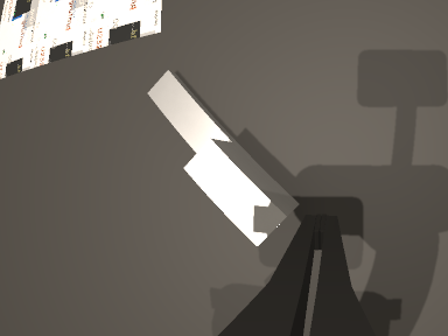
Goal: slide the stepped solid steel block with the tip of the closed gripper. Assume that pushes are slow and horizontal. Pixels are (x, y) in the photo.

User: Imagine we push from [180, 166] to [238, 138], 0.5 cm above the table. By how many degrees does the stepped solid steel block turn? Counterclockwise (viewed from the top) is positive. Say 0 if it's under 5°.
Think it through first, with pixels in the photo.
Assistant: In the photo, it goes mostly right.
The center of mass is at [230, 170]. Projected to the push's height, it's at [238, 169].
The push's line passes above the center of mass.
Pushing right, above the center of mass, turns it clockwise.
Answer: -37
